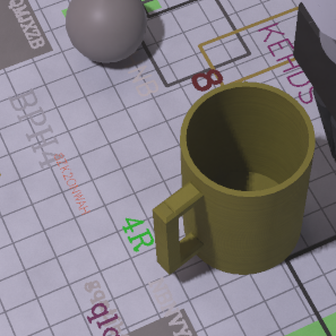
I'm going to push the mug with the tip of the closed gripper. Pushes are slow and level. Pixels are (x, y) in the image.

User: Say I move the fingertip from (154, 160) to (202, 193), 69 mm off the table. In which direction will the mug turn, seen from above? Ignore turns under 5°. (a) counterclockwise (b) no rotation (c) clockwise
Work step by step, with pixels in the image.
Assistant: In the image, it goes mostly right.
The center of mass is at (236, 193). Projected to the push's height, it's at (237, 173).
The push's line passes below the center of mass.
Pushing right, below the center of mass, turns it counterclockwise.
Answer: a
